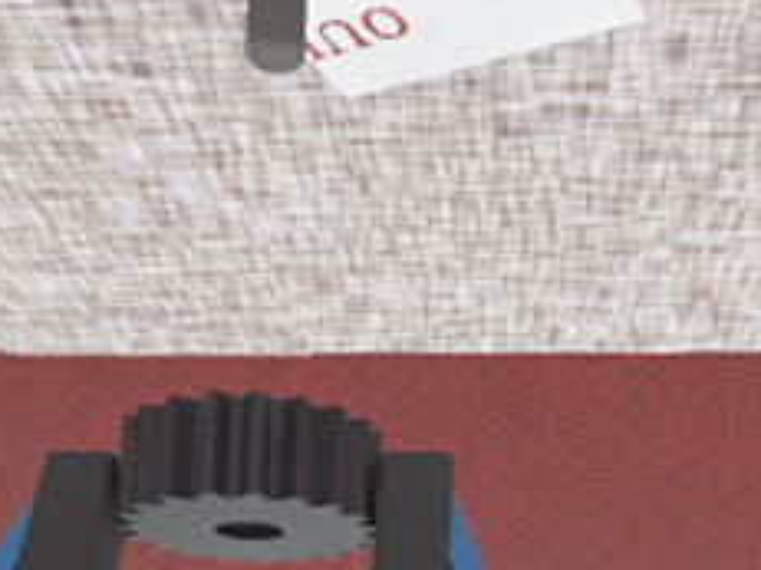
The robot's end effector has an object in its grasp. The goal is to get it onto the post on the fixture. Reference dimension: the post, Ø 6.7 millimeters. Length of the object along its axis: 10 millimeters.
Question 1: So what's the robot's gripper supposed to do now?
It's lined up and straight, so guide it straight on.
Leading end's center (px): (254, 436)
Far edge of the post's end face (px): (274, 74)
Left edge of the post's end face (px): (249, 57)
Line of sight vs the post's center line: 57°
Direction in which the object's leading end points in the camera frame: [0.00, -0.97, 0.26]
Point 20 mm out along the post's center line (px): (266, 226)
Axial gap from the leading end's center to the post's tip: 43.6 mm
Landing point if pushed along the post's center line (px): (273, 60)
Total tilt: 0°
